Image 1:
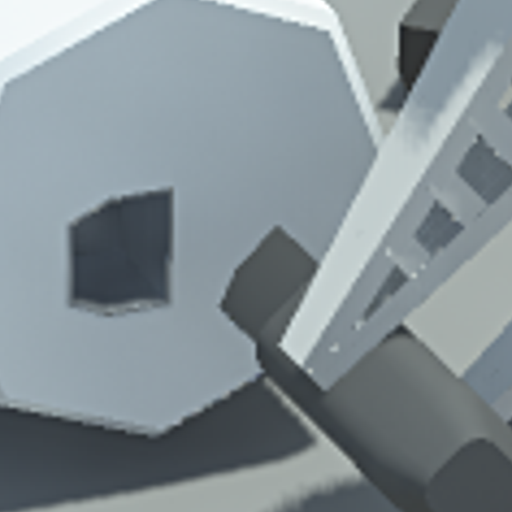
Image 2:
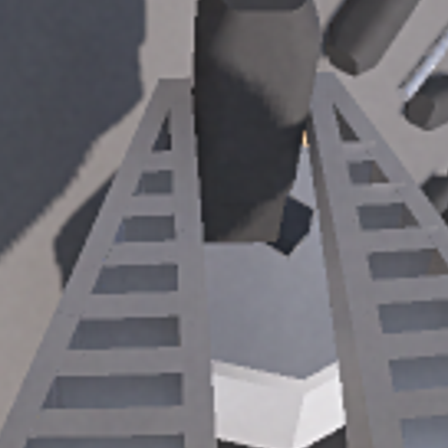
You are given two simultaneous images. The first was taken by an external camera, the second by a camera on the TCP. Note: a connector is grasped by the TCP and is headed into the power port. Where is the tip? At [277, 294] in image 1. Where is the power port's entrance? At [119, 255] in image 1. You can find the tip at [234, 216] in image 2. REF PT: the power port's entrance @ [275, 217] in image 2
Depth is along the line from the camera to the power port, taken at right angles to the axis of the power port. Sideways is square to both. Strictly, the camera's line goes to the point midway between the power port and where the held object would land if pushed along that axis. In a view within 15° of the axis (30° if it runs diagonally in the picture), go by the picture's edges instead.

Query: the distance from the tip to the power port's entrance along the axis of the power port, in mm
14.4 mm
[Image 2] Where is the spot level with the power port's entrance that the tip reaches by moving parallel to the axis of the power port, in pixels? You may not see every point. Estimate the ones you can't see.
[232, 263]
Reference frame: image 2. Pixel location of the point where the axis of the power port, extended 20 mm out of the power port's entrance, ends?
[281, 148]
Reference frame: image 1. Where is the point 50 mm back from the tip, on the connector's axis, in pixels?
[469, 482]
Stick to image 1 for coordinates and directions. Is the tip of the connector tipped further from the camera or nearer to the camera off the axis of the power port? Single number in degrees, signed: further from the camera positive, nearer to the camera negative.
+2.6
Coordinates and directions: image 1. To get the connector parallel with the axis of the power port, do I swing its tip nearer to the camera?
Yes
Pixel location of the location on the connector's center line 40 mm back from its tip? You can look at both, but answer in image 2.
[255, 51]
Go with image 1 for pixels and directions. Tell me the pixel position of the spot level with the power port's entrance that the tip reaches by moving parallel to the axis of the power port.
[226, 238]
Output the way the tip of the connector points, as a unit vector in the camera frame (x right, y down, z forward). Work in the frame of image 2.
[0.02, 0.66, 0.75]
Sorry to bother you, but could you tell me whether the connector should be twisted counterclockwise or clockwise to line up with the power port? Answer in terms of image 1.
Clockwise
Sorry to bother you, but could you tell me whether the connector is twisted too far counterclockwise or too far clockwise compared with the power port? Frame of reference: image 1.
Counterclockwise
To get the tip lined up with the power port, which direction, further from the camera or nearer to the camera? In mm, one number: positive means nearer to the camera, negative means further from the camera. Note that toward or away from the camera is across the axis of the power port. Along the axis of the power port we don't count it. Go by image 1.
+8.1
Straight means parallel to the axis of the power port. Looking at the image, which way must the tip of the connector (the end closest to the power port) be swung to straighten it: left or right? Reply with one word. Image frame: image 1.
right
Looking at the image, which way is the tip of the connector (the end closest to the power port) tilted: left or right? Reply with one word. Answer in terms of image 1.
left
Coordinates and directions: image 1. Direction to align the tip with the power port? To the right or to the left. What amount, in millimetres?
Left, 10.4 mm
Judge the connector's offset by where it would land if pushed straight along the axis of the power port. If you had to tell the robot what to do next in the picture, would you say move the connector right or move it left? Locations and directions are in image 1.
I'd say move it left.
